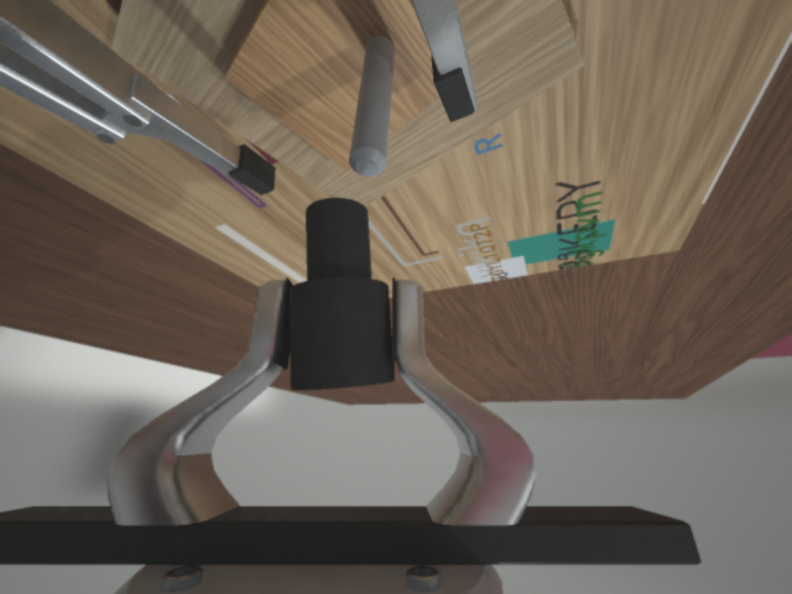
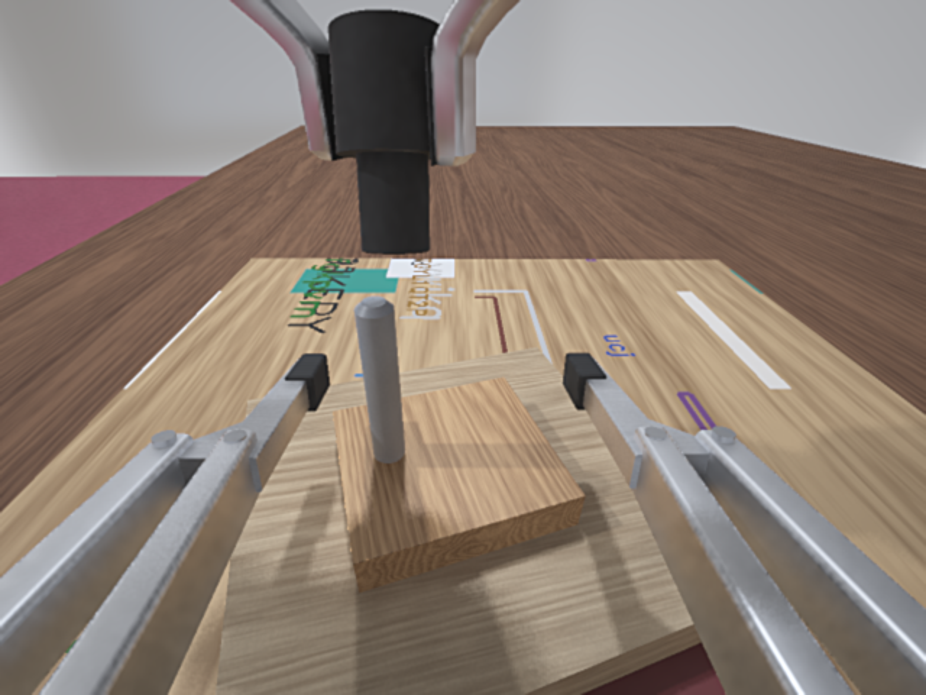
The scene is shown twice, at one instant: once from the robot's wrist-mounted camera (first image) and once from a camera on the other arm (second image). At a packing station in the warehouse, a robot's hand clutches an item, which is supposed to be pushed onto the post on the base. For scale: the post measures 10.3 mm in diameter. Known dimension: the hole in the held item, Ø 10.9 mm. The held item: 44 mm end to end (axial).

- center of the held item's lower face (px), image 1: (337, 212)
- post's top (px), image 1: (367, 168)
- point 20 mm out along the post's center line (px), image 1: (360, 227)
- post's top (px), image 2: (373, 301)
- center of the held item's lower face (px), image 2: (396, 251)
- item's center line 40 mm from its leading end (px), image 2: (389, 54)
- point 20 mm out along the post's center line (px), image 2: (365, 224)
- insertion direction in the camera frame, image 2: [-0.01, 0.84, 0.55]
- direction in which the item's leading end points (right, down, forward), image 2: [-0.01, 0.95, 0.30]
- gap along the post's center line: 14 mm
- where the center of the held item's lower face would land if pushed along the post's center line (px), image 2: (399, 304)
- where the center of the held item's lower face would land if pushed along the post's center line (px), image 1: (343, 172)

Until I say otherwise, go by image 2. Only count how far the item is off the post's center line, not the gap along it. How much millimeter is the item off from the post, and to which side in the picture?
7 mm to the right

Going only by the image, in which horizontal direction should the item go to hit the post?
Leftward

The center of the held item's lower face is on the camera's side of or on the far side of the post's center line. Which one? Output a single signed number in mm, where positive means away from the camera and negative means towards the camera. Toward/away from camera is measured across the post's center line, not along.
-2

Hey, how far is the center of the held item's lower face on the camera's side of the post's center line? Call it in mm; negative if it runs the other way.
2

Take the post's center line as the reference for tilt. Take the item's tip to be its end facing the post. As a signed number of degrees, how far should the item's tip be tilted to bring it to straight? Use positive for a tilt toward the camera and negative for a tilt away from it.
-15°

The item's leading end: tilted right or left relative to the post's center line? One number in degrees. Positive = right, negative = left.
-3

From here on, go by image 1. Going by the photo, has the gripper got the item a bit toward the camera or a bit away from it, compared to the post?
A bit away from the camera, 3 mm.

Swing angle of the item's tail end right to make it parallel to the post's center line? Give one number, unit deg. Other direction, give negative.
-10
